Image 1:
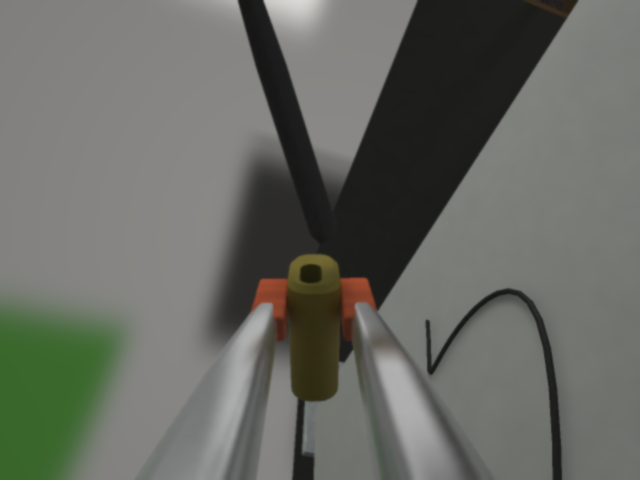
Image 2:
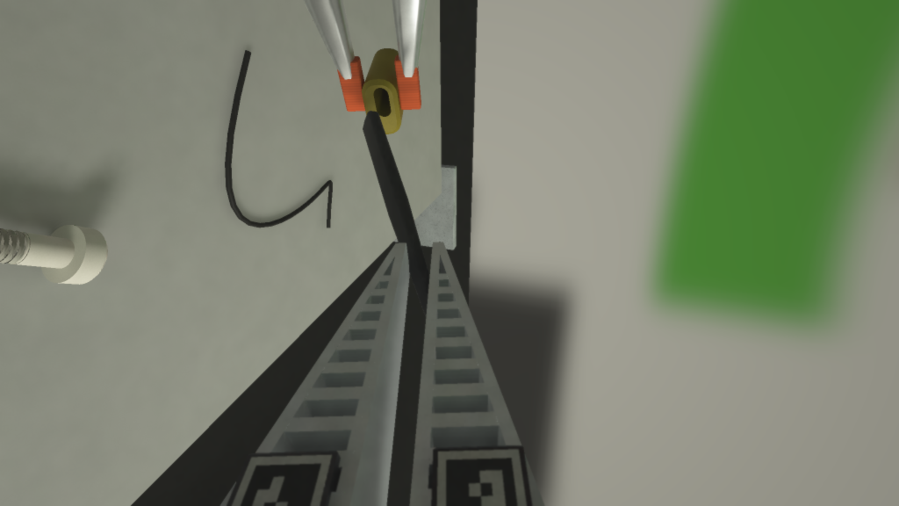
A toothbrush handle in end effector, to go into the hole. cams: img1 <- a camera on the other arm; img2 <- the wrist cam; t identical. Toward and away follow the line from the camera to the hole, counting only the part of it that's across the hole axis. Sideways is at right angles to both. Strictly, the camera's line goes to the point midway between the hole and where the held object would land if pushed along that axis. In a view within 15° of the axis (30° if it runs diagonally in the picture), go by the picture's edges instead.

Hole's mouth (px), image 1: [310, 273]
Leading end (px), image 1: [327, 240]
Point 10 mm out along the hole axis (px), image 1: [310, 247]
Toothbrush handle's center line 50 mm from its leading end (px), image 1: [282, 100]
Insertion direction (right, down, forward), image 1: [0.00, 0.94, 0.35]
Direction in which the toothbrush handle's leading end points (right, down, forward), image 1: [0.30, 0.95, 0.12]
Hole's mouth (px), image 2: [382, 102]
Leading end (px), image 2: [369, 117]
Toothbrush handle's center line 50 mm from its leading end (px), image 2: [392, 188]
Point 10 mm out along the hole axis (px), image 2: [380, 111]
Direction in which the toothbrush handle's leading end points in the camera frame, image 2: [-0.32, -0.82, 0.48]
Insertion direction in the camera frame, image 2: [-0.02, -0.72, 0.69]
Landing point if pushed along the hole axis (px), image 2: [372, 107]
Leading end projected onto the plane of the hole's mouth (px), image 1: [326, 270]

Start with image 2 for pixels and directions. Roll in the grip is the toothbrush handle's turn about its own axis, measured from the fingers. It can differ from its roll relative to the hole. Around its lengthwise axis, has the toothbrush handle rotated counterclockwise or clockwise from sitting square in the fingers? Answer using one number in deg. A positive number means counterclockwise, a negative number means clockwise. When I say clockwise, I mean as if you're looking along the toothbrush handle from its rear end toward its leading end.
-31

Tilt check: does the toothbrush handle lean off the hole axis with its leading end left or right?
Left

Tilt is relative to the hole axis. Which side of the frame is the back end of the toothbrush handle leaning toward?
Right

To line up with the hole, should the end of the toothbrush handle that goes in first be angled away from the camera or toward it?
away

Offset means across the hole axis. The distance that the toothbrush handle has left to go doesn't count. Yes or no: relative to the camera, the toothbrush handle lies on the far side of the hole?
Yes

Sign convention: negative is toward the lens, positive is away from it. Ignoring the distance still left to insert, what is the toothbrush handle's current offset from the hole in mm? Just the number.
4.5

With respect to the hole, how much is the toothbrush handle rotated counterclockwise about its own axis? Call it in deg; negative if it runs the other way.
-29

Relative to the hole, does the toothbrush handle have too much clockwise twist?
Yes.

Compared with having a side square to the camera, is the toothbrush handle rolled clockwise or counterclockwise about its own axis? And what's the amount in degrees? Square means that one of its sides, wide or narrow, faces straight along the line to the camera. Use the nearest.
Clockwise, 33°
